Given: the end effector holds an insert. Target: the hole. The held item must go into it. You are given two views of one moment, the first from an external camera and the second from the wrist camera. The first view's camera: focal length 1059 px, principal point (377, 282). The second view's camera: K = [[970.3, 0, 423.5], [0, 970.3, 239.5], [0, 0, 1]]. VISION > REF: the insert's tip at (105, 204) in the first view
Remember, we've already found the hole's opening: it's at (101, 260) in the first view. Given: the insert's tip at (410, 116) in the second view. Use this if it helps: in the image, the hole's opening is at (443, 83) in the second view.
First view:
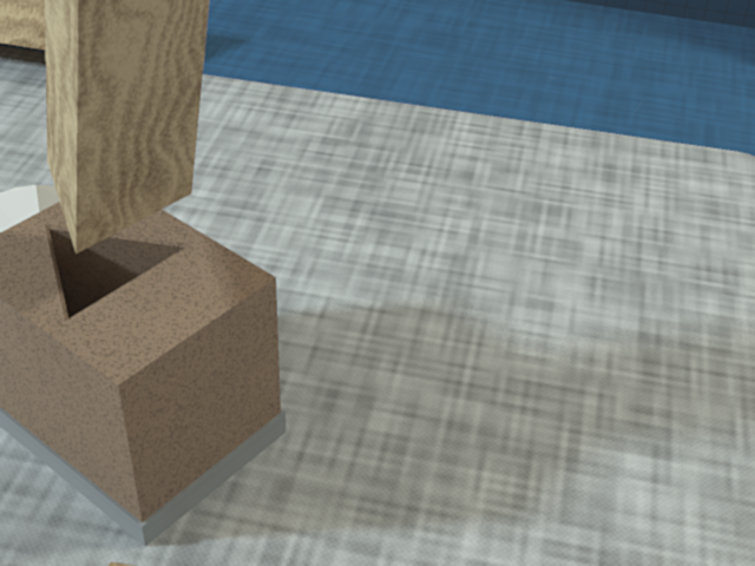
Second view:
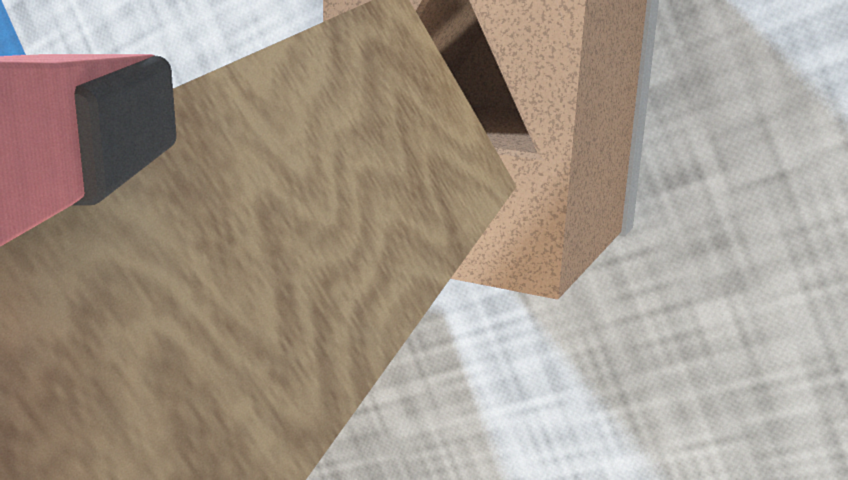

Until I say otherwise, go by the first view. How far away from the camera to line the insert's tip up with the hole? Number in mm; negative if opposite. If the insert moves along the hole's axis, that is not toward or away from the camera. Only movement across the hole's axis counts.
2
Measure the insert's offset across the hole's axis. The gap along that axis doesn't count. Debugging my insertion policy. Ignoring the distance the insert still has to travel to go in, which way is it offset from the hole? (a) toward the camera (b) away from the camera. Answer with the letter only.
a
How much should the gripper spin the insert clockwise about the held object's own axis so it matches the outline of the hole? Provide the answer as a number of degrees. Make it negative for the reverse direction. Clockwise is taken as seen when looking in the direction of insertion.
3
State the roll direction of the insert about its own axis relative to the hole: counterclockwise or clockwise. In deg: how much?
3 degrees counterclockwise
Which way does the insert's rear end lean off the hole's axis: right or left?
Right
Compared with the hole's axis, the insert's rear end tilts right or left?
Right
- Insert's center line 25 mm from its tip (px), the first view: (108, 128)
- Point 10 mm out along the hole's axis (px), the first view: (96, 233)
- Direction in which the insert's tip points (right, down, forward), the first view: [-0.18, 0.76, 0.63]
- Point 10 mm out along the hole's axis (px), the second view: (423, 89)
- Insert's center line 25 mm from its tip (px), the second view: (360, 156)
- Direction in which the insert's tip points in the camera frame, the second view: [0.32, -0.38, 0.87]
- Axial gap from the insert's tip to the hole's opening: 21 mm
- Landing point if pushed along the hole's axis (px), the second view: (452, 101)
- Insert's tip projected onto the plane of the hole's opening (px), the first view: (115, 262)
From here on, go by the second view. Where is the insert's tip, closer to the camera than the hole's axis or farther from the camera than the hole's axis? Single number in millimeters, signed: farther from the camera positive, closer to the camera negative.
-1
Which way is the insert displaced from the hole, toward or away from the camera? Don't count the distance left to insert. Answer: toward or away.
toward
